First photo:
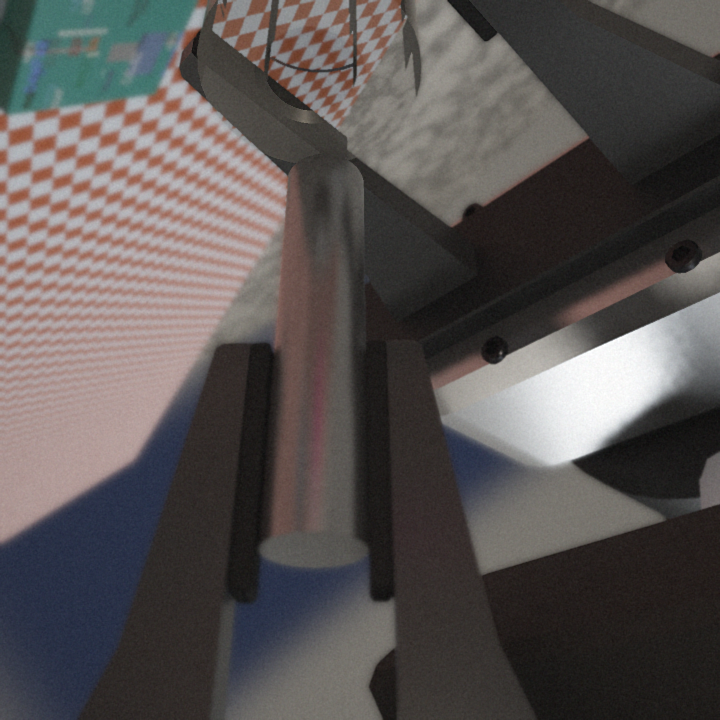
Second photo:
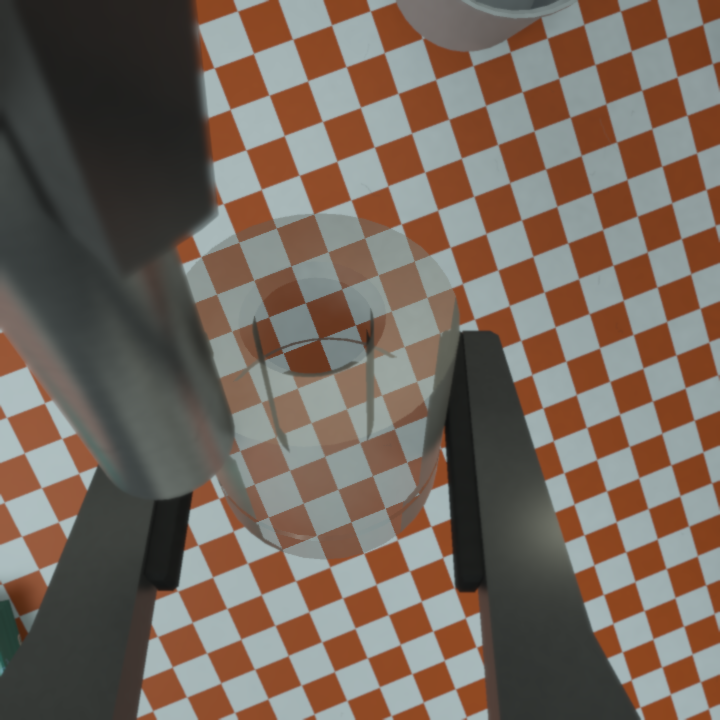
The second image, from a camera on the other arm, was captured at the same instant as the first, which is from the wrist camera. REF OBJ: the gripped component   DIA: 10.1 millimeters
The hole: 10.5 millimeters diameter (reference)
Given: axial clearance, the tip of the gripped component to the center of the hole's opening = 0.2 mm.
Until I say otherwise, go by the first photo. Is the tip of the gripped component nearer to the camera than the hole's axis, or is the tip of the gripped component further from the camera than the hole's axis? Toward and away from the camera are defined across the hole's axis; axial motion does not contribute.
further
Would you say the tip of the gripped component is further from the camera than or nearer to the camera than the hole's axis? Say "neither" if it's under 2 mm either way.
further
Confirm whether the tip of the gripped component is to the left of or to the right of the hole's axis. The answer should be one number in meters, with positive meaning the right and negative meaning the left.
0.0024
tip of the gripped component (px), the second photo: (167, 437)
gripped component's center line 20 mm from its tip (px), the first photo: (321, 303)
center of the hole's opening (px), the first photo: (310, 76)
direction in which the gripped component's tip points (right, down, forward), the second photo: [0.02, 0.57, 0.82]
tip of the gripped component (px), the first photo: (325, 184)
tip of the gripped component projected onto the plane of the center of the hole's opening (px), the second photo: (168, 438)
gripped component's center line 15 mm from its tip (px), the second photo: (104, 312)
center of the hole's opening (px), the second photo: (312, 315)
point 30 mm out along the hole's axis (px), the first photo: (299, 278)
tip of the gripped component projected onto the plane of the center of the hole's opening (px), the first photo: (325, 183)
